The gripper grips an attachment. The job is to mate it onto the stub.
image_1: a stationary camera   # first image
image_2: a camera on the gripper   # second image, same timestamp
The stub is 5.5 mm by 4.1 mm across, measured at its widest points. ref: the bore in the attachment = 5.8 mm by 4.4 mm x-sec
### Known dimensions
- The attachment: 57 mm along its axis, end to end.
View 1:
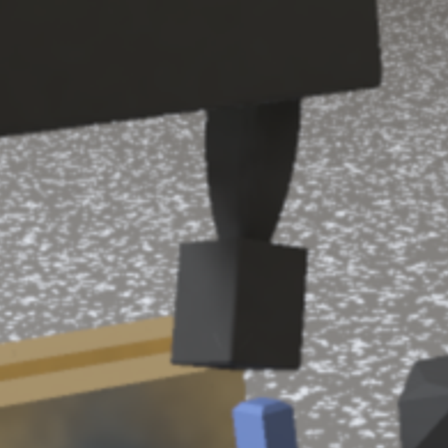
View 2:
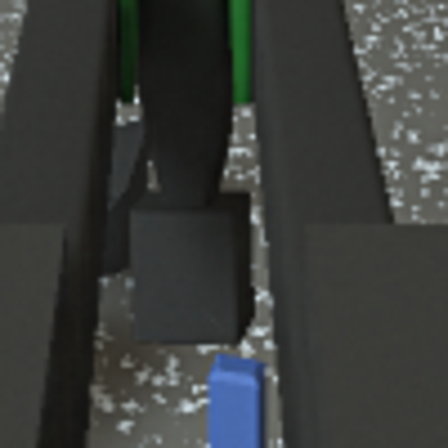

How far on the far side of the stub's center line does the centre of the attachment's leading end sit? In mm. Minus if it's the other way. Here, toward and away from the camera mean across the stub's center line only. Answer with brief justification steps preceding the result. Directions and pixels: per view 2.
View 2: leading end at (195, 330), stub at (237, 365)
View 1: leading end at (235, 367), stub at (262, 401)
Let g be the gap along the axis, d the offset away from view 2's camera, and s the offset to the right in view 2
s ≈ -4.4 mm
In view 2 it looks 3.4 mm out along the axis: 0.81 g + 0.59 d + 0.01 s = 3.4
In view 1 it looks -2.4 mm across the axis (right is positive): 0.67 d + 0.74 s = -2.4
Solving: g = 3.3 mm, d = 1.3 mm
So: +1.3
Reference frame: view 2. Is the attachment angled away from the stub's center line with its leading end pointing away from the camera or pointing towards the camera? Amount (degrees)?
18 degrees towards
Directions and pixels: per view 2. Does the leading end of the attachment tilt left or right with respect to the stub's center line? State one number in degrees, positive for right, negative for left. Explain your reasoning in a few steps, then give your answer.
Leading end at (195, 330)
30 mm back along its center line: (186, 44)
If it were straight, that would be at (192, 72)
The difference has a component of 7.4 px left
At about 9.58 px/mm, that's 7.4 / 9.58 = 0.8 mm
Its tail end leans asin(0.8 / 30) = 2° that way, so its leading end points right
So: +2
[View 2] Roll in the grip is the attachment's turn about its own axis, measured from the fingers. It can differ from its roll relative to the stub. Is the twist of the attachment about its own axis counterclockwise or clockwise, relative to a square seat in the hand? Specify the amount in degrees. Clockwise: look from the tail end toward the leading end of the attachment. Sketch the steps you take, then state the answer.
Across its leading end, its midline runs from (143, 328) to (248, 332)
Square in the fingers, that would run from (141, 332) to (249, 328)
So it's rolled about 12° clockwise
So: 12 degrees clockwise
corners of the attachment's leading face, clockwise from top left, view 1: (167, 364), (230, 363), (303, 370), (240, 371)
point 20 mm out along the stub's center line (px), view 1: (239, 219)
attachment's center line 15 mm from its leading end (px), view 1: (245, 232)
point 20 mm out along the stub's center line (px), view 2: (236, 196)
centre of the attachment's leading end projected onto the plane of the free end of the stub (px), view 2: (195, 357)
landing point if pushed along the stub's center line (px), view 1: (239, 397)
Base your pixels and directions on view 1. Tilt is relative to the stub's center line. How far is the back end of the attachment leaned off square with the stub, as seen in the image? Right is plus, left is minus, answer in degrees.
11°
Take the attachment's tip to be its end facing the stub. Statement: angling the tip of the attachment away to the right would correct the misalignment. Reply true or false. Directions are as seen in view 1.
true
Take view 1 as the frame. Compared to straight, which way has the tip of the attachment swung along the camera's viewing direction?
Toward the camera
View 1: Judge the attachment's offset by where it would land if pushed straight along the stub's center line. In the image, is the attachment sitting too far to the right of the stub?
No
